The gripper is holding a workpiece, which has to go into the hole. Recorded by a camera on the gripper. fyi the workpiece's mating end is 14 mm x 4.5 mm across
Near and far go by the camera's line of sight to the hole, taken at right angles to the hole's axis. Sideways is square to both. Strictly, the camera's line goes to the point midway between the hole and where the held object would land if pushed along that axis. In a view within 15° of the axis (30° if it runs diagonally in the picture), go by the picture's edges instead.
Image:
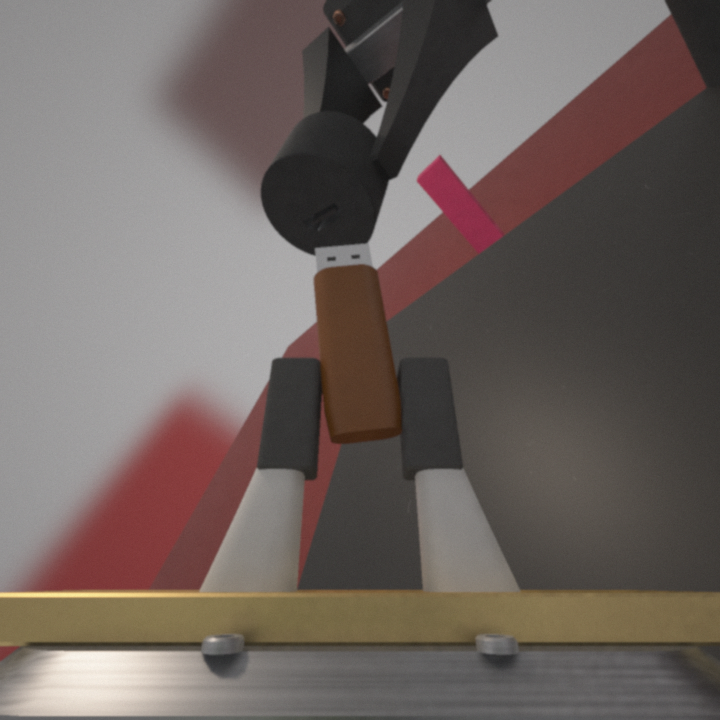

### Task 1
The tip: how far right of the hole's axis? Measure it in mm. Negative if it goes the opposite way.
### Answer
+8.7

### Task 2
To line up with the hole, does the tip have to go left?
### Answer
Yes

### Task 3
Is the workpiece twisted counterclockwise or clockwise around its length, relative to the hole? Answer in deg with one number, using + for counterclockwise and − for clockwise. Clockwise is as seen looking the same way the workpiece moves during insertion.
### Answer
-38

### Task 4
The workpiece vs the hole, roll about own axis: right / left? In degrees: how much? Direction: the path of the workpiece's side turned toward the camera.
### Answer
Right, 38 deg

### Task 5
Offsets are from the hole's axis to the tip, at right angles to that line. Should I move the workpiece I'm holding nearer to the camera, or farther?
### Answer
I should move it farther.

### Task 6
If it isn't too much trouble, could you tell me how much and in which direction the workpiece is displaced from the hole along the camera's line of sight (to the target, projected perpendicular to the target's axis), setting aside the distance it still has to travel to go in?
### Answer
14.7 mm toward the camera

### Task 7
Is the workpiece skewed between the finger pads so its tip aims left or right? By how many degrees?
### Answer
Left, 7 deg

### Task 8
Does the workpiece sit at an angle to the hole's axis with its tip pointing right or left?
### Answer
Left
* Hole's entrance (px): (323, 218)
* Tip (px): (342, 251)
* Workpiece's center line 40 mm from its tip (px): (360, 391)
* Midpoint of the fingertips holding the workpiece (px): (359, 368)
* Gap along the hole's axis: 25.2 mm
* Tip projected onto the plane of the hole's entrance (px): (362, 194)
